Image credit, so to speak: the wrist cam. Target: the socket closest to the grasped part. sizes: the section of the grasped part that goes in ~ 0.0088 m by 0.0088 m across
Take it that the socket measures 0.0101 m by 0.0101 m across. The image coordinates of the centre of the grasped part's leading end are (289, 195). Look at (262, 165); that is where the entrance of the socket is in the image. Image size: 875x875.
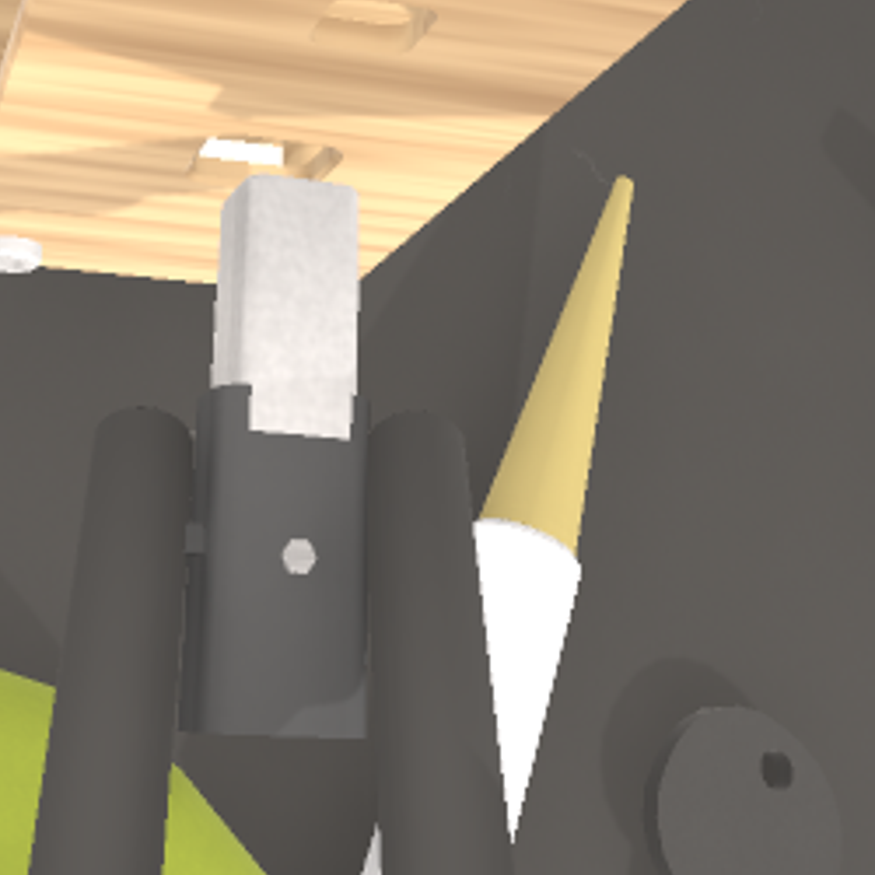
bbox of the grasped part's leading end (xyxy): [221, 171, 360, 218]
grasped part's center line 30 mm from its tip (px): (274, 633)
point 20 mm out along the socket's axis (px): (256, 431)
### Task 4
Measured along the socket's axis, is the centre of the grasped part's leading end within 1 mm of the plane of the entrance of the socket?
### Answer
no
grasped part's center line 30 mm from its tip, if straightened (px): (283, 632)
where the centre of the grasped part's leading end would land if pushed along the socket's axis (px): (289, 157)
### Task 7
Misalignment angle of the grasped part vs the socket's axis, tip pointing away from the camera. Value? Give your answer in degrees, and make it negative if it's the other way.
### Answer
-2
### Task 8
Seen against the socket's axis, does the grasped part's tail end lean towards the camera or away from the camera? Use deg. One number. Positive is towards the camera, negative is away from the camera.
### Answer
-2
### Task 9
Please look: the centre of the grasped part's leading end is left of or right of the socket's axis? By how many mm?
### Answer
right, 2 mm
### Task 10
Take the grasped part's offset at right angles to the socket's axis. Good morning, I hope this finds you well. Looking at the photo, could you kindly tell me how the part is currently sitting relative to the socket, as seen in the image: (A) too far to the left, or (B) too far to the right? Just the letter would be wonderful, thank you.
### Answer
B
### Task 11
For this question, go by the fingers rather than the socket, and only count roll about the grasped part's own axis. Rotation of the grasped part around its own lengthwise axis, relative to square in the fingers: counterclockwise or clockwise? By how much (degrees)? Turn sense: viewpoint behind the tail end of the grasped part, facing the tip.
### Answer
clockwise, 18 degrees
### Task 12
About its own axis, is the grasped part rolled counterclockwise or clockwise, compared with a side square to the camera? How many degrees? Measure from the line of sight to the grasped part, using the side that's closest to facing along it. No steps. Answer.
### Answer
clockwise, 18 degrees
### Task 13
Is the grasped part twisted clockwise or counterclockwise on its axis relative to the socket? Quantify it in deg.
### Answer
clockwise, 2 degrees
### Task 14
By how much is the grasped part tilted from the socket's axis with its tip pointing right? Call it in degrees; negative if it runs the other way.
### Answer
+1
